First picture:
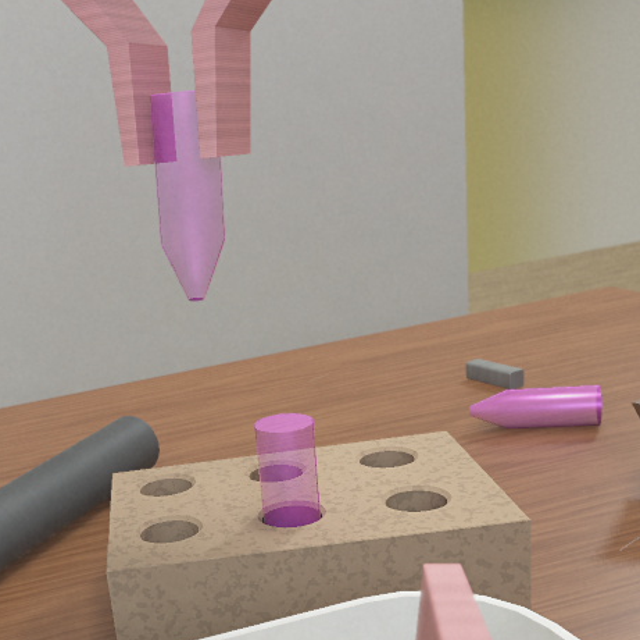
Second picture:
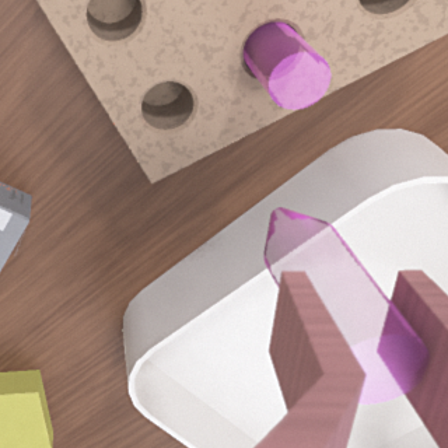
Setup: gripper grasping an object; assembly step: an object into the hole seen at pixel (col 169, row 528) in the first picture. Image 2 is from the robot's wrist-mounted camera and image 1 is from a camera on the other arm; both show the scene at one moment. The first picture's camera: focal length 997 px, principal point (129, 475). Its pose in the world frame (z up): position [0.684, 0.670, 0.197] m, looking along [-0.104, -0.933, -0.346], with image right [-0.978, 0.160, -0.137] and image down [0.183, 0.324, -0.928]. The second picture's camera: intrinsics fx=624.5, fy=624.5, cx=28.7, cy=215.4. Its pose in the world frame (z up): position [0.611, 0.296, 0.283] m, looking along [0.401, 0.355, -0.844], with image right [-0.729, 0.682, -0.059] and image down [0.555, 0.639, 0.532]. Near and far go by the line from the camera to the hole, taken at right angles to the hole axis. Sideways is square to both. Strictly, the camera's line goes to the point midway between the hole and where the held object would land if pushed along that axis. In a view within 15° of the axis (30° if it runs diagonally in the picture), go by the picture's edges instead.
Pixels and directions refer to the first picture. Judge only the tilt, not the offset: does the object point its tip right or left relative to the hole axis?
Left
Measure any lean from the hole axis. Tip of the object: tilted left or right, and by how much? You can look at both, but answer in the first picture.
Left by 3°
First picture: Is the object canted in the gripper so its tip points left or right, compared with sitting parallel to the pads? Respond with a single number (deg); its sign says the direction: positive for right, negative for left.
-3
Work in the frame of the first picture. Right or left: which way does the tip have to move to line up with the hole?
Left
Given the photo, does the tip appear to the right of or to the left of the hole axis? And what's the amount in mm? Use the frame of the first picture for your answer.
Right, 16.4 mm
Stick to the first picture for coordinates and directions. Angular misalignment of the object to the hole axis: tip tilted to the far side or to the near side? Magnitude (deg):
Far side, 1 deg
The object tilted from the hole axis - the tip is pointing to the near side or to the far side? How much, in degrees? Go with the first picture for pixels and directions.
Far side, 1 deg
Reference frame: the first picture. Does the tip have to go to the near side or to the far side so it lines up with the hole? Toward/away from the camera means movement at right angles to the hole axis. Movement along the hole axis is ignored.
Far side
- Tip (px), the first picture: (196, 299)
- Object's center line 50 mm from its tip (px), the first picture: (184, 109)
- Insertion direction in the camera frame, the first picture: [0.14, 0.93, 0.35]
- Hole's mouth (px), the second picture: (167, 107)
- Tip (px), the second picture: (279, 214)
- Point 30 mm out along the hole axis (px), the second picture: (180, 144)
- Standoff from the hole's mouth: 72.4 mm
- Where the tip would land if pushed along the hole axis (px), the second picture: (222, 106)
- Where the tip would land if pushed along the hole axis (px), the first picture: (223, 534)
